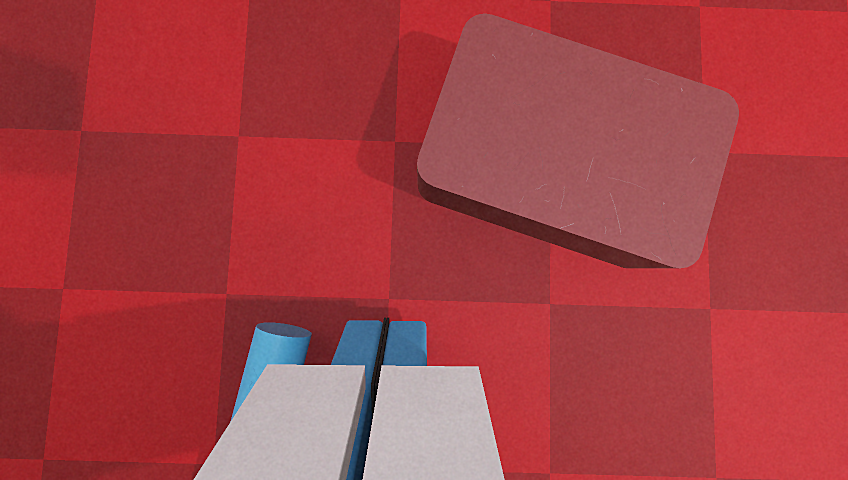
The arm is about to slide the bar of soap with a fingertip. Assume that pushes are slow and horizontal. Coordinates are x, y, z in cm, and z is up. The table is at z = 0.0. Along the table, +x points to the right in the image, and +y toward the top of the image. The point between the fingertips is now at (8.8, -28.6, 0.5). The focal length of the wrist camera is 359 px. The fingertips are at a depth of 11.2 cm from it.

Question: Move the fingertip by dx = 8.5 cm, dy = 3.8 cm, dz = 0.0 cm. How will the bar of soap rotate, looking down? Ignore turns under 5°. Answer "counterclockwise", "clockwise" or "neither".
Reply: counterclockwise
